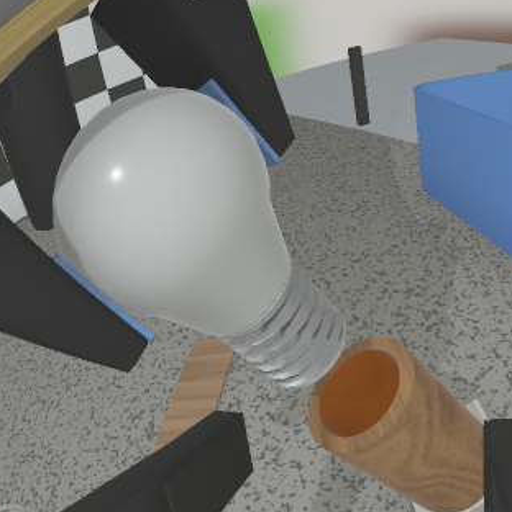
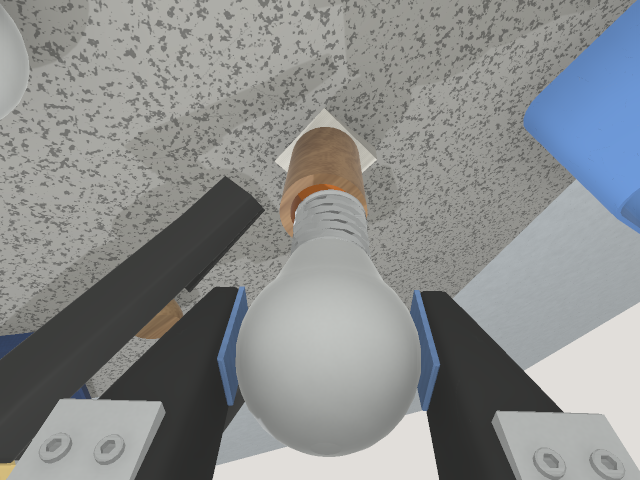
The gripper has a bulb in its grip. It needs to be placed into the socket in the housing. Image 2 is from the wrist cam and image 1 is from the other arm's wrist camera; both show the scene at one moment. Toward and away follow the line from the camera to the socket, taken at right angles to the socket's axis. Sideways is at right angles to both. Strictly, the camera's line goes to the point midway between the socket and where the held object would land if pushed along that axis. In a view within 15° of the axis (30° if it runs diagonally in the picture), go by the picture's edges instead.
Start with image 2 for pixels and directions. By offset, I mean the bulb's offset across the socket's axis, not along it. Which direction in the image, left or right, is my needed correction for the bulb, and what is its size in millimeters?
Left, 3 mm
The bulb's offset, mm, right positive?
3 mm
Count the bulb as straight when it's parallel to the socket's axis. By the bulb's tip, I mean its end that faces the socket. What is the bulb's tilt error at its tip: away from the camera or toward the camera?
The tip is off by 6.7° toward the camera.
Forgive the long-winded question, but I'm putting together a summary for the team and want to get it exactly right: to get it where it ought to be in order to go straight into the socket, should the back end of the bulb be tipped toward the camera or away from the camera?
Toward
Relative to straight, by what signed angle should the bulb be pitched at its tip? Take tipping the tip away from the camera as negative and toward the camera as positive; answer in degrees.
-6.7°
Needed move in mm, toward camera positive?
-8 mm
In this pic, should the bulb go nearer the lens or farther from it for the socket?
Farther
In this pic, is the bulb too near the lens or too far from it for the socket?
Too near
